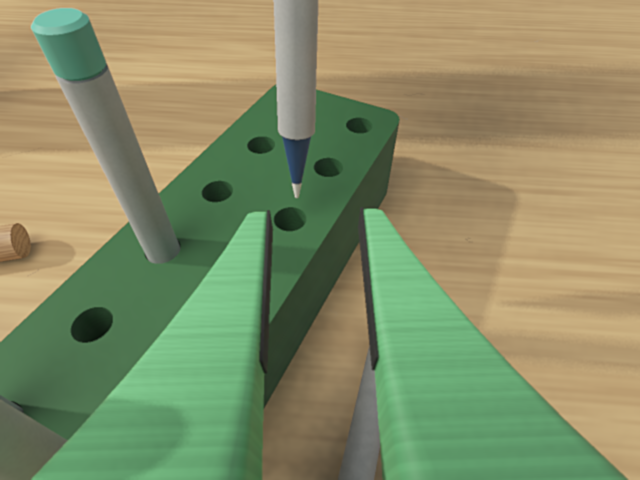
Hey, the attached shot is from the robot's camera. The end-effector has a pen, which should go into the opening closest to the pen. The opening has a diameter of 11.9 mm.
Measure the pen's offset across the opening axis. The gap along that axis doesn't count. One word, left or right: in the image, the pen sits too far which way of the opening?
right
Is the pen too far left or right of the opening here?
right
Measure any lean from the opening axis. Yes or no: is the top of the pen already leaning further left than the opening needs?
no
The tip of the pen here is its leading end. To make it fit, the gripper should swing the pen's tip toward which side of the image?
Right
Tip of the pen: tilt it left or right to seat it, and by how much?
Right by 2°
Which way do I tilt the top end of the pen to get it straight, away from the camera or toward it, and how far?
Toward the camera, 8 degrees
